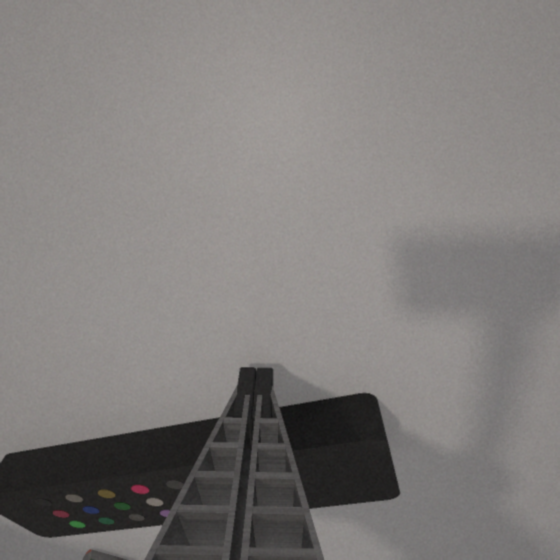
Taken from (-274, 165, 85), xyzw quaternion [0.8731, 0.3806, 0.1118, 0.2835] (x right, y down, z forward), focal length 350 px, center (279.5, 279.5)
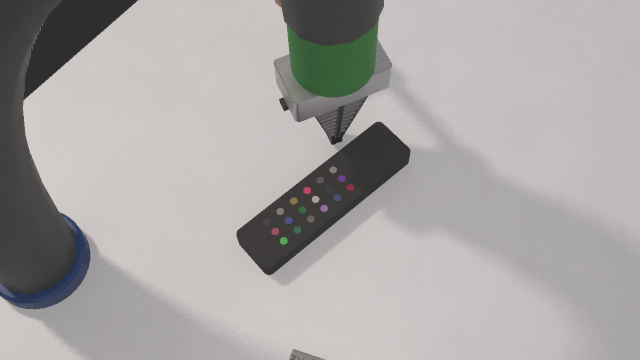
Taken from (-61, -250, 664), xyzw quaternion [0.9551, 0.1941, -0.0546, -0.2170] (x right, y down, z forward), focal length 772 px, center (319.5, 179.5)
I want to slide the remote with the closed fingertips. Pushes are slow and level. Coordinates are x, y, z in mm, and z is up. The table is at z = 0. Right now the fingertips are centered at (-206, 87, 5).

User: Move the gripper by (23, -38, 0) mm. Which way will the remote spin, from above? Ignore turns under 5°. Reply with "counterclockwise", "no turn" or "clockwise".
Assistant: clockwise

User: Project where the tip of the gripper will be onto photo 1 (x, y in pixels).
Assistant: (233, 446)

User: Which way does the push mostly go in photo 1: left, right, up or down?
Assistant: down

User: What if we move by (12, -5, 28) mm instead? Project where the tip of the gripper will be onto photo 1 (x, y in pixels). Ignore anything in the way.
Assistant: (267, 483)

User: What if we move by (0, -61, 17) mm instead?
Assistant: (144, 487)

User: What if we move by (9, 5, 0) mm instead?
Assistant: (285, 390)
